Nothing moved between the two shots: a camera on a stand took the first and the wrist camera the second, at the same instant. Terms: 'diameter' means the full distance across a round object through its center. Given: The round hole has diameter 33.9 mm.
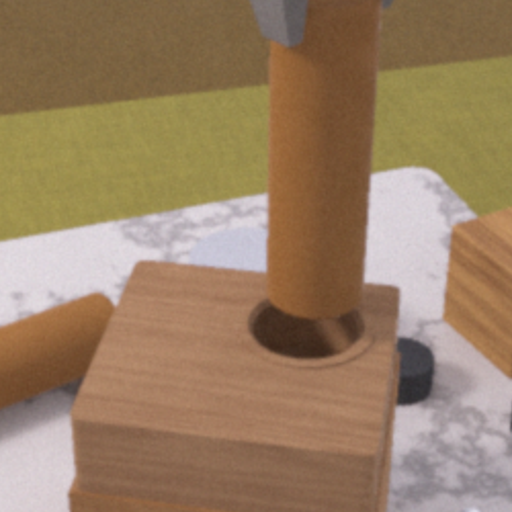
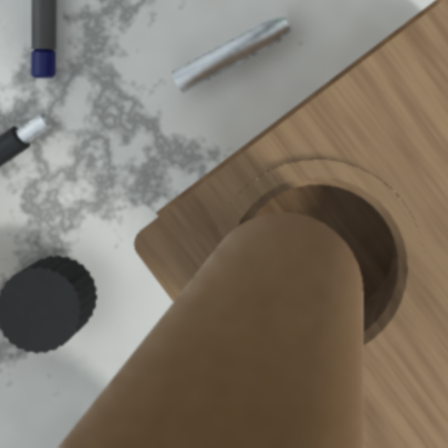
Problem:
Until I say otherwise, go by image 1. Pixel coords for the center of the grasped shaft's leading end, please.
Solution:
[314, 295]

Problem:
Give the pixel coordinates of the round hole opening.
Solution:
[305, 323]

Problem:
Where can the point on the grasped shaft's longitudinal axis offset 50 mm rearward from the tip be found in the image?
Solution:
[319, 159]

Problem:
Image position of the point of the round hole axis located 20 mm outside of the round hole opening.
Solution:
[307, 272]

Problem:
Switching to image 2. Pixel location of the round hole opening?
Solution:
[317, 267]

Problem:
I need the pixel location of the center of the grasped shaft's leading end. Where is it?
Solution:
[284, 289]

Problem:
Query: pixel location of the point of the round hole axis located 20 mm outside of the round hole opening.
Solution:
[311, 296]

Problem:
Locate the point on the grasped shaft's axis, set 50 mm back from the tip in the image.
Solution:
[245, 400]

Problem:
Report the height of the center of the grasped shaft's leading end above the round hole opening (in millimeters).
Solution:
7.1 mm

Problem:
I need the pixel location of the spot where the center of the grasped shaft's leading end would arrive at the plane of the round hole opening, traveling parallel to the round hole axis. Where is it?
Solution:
[287, 279]

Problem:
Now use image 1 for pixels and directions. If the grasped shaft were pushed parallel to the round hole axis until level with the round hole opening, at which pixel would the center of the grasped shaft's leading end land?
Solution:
[313, 313]

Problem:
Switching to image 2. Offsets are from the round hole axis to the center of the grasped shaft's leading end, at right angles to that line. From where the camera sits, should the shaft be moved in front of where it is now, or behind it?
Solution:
in front

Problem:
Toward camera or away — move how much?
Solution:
4.1 mm toward the camera.

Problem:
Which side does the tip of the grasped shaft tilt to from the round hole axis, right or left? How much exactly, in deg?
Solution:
0 degrees

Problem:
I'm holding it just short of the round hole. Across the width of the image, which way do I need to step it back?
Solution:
To the right.

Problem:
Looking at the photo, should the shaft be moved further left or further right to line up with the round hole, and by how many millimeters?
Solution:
Further right, 5.2 mm

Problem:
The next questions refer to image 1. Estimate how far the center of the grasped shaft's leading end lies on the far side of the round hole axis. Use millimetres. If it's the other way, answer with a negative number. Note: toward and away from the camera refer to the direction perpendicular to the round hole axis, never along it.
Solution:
6.2
